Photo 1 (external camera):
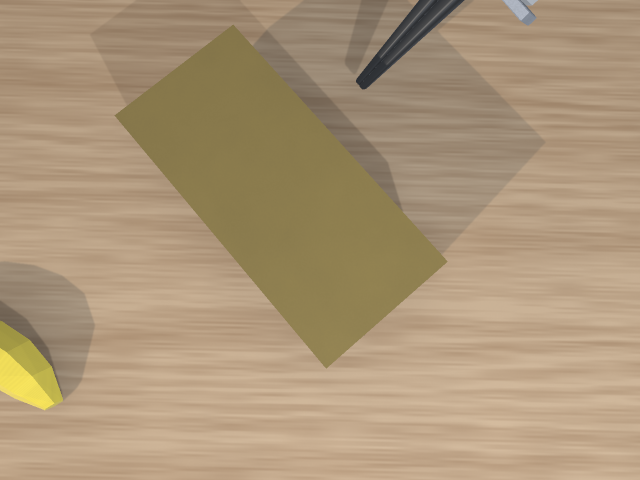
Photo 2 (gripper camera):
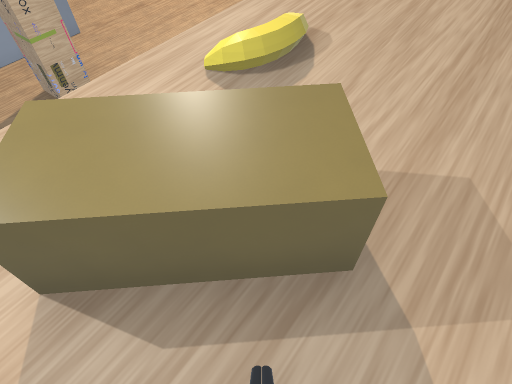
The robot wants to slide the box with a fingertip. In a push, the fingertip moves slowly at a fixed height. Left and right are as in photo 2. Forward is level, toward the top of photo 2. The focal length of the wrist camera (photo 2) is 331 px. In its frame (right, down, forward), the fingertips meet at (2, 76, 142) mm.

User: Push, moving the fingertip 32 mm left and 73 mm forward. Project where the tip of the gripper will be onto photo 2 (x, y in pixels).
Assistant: (203, 227)

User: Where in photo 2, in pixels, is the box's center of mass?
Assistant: (192, 187)

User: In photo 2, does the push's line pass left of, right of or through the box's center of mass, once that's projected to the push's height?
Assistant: Through it

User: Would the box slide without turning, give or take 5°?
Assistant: Yes.

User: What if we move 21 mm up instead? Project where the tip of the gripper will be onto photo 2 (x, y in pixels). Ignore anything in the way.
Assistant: (261, 357)

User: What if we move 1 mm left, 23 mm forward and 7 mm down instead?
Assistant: (259, 320)

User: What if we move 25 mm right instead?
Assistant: (319, 369)

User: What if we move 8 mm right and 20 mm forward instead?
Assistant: (277, 321)
